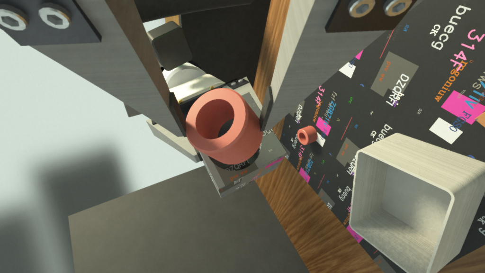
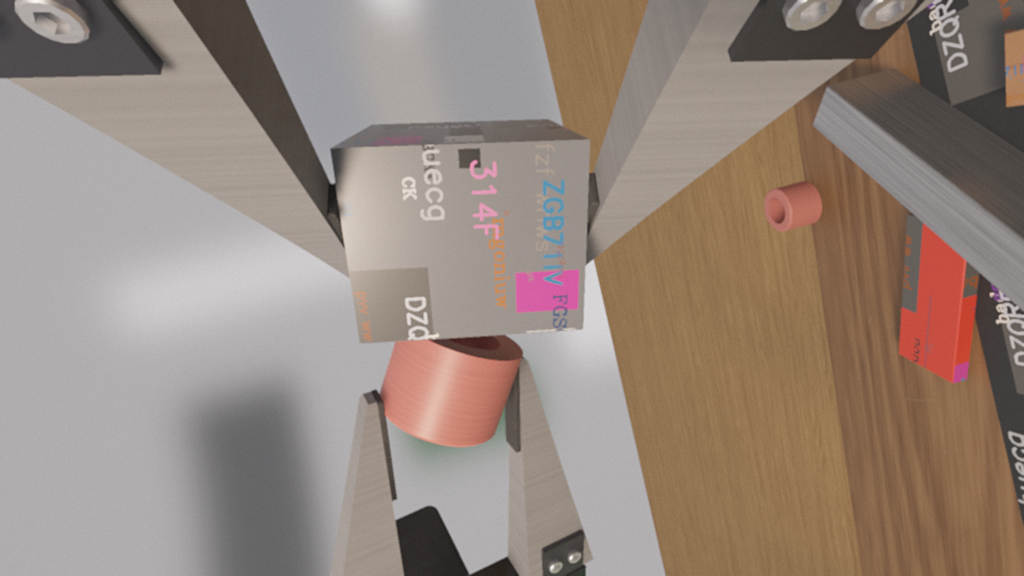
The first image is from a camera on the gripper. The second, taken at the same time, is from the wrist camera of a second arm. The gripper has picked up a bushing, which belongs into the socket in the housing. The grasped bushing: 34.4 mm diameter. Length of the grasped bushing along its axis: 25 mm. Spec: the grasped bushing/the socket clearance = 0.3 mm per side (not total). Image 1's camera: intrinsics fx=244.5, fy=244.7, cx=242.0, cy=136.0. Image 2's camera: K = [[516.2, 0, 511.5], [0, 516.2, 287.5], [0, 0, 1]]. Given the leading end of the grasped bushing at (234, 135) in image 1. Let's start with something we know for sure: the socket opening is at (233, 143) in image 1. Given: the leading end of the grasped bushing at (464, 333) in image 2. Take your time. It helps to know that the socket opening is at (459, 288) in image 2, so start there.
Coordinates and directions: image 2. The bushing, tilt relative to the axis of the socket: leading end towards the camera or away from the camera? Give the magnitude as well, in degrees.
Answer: Away, 10 degrees
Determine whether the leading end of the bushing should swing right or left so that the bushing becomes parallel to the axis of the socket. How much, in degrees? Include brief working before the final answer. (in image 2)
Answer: Leading end at (464, 333)
20 mm back along its center line: (442, 398)
If it were straight, that would be at (468, 395)
The difference has a component of 25.4 px left
At about 3.53 px/mm, that's 25.4 / 3.53 = 7.2 mm
Its tail end leans asin(7.2 / 20) = 21° that way, so its leading end points right
Final answer: Left, 21 degrees
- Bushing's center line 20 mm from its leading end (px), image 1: (218, 122)
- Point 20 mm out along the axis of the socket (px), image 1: (233, 131)
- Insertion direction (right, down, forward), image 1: [-0.04, 0.36, 0.93]
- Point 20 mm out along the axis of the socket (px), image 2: (464, 354)
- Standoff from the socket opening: 13.5 mm
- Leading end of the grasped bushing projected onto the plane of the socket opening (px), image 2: (461, 288)
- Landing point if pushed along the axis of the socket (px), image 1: (234, 143)
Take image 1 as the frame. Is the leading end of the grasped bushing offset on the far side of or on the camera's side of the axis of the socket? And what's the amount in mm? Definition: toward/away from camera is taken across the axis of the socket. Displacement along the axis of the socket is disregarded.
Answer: Far side, 0.2 mm
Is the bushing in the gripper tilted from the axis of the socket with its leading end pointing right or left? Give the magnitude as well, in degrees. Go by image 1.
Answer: Right, 23 degrees
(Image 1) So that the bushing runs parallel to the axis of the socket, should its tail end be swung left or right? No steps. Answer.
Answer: Right
